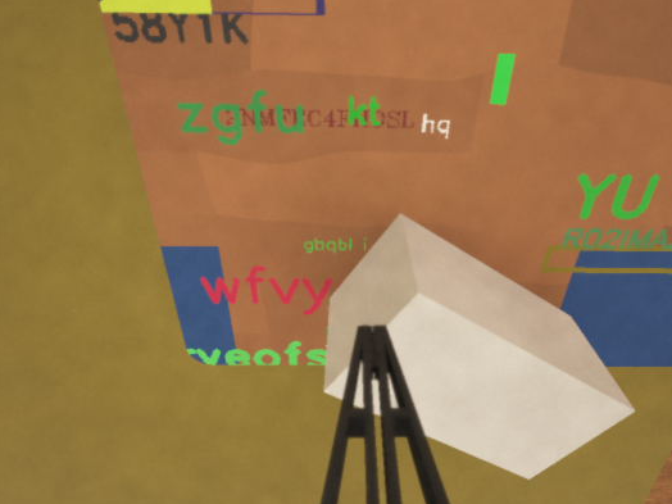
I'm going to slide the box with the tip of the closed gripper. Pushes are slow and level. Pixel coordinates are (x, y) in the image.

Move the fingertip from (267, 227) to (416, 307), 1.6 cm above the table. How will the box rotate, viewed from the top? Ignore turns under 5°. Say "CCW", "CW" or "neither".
neither
